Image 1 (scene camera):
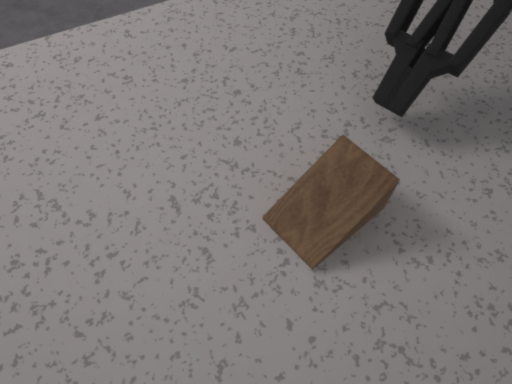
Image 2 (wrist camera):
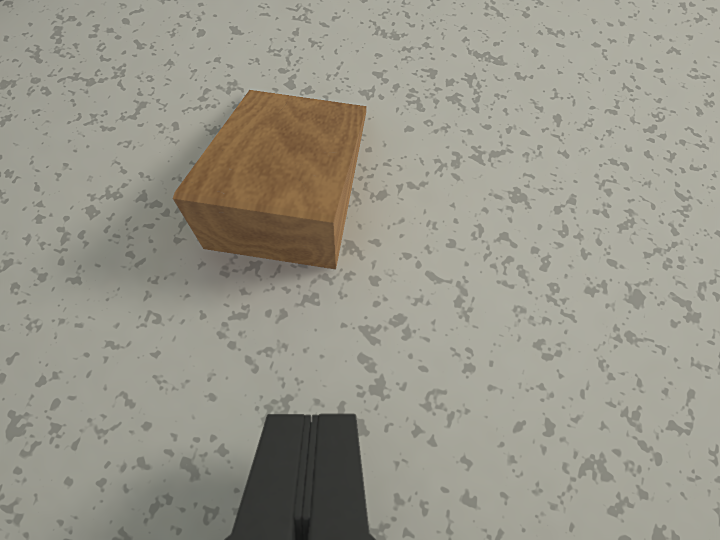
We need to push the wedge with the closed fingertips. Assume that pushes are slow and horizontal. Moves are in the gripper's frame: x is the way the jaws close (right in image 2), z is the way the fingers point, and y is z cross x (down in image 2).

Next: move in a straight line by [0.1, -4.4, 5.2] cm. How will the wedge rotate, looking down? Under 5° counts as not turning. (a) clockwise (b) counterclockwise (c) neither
b
